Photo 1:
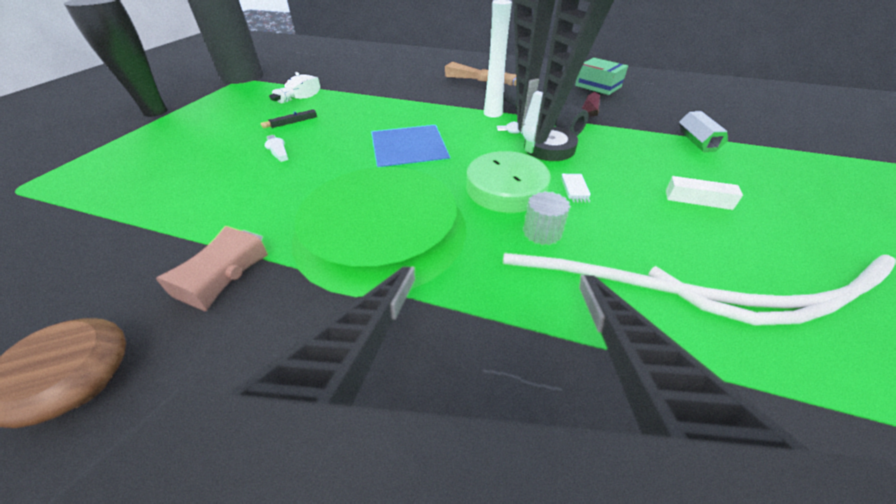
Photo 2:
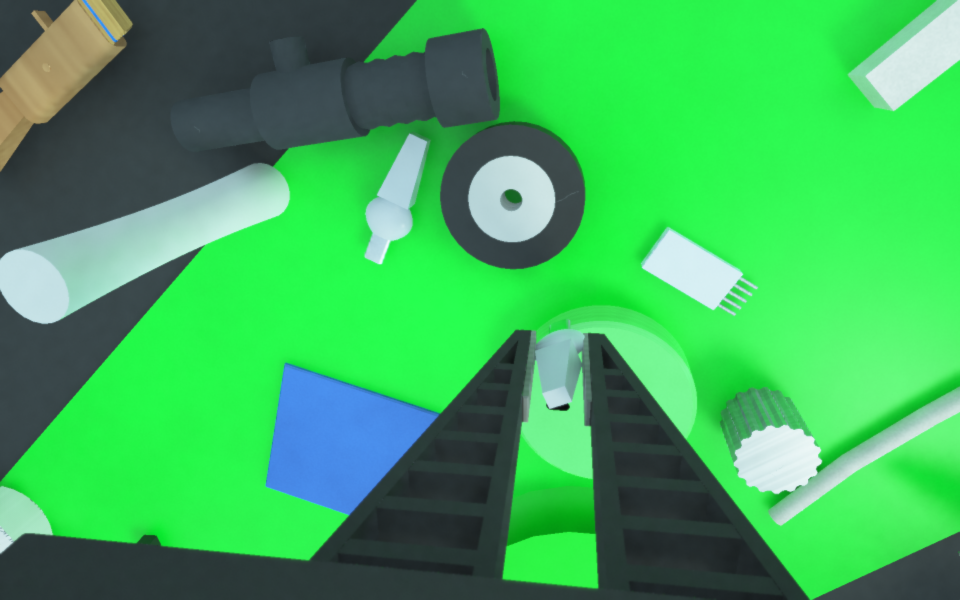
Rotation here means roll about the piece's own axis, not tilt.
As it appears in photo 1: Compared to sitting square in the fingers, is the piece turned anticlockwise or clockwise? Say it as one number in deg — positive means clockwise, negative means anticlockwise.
-24
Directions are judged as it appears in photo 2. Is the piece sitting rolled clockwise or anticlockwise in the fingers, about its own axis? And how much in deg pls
24 deg anticlockwise
